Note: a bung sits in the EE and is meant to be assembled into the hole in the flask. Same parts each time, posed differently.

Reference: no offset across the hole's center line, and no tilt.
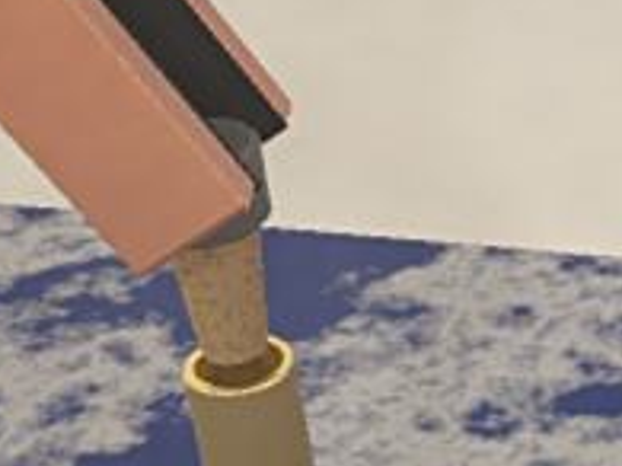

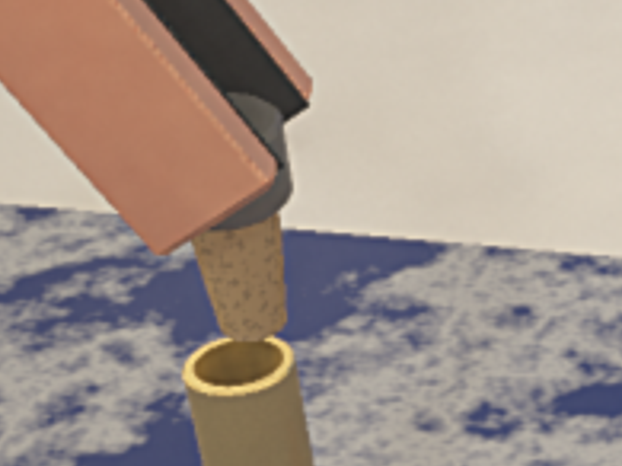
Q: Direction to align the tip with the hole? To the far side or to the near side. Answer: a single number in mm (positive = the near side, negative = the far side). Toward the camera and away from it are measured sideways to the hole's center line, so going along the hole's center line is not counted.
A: -0.9
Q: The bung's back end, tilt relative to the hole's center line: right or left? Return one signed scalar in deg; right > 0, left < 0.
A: 0.1
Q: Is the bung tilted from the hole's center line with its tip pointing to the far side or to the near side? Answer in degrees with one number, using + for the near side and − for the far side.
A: -4.8
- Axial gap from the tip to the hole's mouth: 7.2 mm

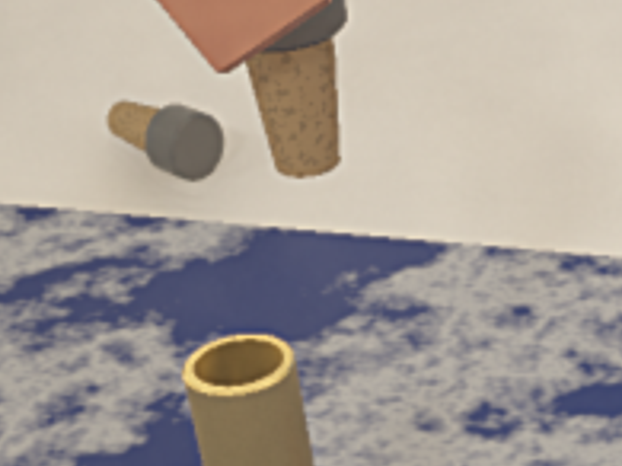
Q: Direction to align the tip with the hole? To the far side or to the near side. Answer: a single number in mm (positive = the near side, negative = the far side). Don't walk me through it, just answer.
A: 16.9
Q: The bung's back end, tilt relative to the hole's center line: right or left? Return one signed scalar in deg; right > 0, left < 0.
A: 0.0
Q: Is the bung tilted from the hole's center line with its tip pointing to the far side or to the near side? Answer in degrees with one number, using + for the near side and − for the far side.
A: 0.0
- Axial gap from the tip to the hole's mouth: 24.2 mm

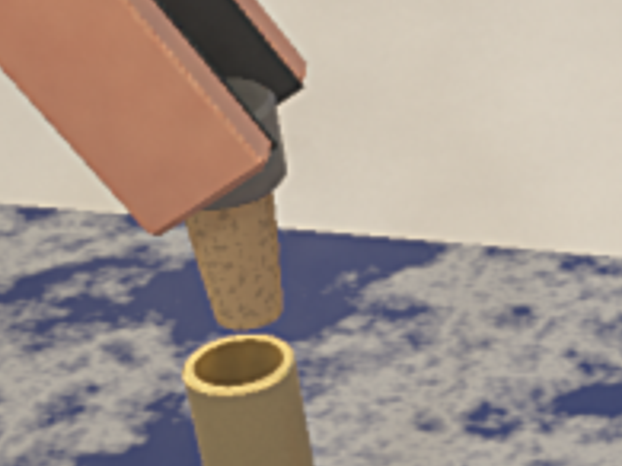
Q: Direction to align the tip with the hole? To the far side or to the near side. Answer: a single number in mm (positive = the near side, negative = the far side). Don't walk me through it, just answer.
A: -1.1
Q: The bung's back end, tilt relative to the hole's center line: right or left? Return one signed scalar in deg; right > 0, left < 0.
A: 0.0
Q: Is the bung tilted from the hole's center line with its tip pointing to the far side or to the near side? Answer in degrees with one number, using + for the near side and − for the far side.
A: 0.0
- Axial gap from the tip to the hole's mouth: 9.1 mm

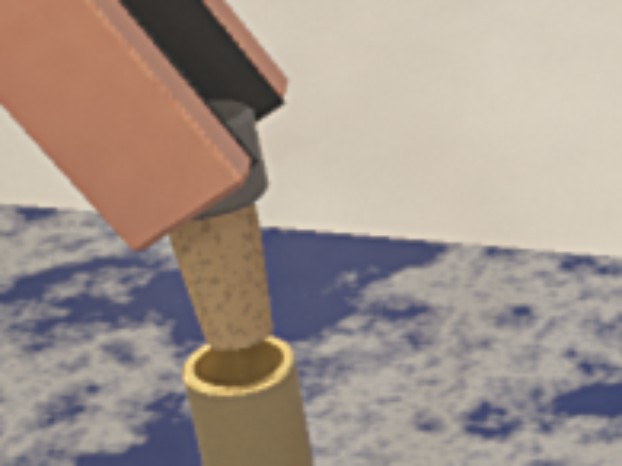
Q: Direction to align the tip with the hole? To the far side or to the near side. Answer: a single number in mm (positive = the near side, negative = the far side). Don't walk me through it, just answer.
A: -1.5
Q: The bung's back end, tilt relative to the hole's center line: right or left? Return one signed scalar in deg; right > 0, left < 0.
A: -2.0
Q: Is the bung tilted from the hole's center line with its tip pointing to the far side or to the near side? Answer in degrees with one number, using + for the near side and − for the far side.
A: 9.1
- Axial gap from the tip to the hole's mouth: 5.4 mm

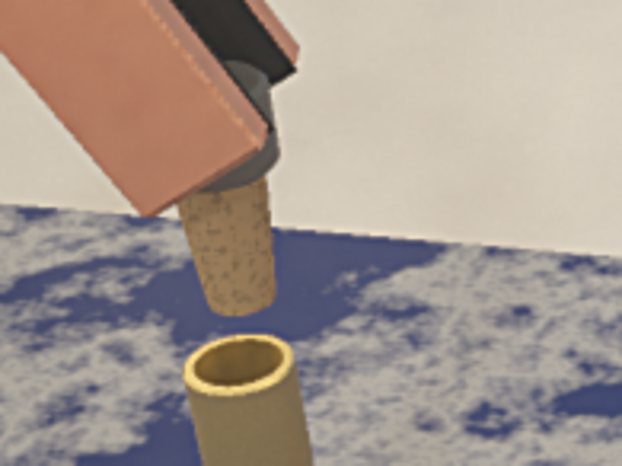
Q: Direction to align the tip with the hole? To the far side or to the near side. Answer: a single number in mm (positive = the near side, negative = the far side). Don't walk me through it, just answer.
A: -2.5
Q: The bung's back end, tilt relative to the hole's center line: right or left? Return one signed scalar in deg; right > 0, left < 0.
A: 0.0
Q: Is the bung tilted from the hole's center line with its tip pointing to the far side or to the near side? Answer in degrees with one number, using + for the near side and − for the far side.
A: 0.0
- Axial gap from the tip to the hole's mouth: 12.5 mm

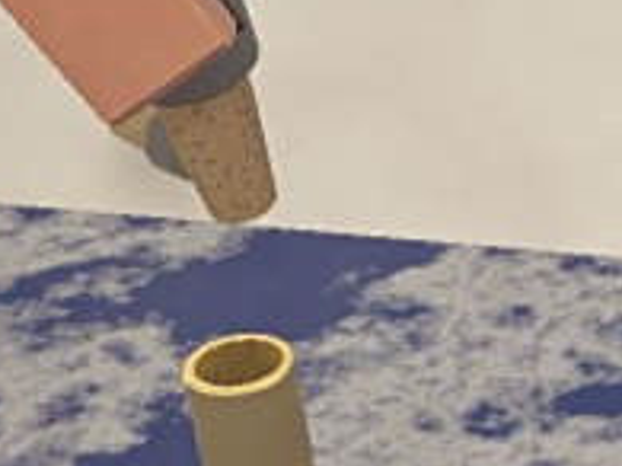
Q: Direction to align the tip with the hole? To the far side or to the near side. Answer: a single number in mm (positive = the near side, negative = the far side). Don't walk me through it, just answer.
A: -7.1
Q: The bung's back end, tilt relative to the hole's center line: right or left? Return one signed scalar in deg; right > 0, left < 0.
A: -8.3
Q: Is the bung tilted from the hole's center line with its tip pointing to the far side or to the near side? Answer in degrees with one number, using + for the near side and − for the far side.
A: -7.0
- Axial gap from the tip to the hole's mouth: 30.6 mm

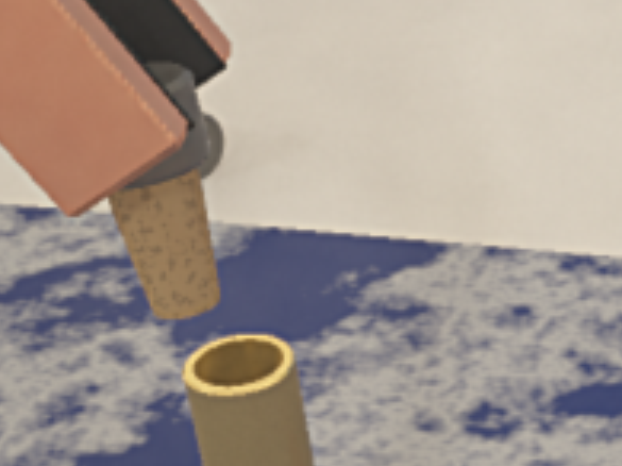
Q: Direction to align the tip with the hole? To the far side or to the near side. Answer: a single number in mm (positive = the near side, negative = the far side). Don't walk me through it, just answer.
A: -2.6
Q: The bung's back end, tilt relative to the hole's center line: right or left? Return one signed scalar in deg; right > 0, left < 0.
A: -3.3
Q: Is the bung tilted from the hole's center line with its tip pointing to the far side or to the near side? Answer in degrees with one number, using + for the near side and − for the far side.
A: 6.8
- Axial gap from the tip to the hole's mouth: 13.3 mm
